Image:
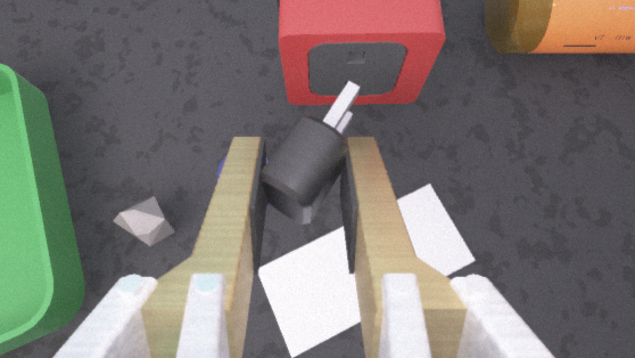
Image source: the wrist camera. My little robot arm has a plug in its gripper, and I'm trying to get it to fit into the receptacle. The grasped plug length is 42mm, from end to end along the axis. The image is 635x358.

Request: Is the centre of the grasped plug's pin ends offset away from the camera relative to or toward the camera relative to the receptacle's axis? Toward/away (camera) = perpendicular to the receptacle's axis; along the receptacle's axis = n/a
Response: Toward
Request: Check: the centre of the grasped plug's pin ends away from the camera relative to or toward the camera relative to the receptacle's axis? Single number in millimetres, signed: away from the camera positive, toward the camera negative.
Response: -3
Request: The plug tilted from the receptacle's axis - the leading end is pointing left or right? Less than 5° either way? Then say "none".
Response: Right
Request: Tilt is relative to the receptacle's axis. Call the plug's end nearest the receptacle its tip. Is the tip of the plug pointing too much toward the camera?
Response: No
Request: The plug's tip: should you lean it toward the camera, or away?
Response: toward
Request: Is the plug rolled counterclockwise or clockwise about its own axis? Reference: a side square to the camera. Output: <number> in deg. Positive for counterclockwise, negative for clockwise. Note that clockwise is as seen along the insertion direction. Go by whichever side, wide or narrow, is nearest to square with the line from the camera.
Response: 8.0
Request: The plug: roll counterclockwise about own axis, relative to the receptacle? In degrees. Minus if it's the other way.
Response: -1.8
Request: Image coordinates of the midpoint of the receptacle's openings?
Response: x=354, y=72
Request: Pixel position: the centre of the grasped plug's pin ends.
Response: x=350, y=101
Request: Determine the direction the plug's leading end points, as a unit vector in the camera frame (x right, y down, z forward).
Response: [0.53, -0.77, 0.34]
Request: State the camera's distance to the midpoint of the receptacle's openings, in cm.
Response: 16.5 cm
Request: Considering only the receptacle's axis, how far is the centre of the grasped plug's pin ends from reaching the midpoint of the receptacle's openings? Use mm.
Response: 13 mm
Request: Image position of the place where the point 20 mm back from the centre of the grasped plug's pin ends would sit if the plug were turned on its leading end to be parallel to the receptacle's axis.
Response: x=353, y=156
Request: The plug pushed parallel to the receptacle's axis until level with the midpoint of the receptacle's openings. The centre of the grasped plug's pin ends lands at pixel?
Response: x=349, y=68
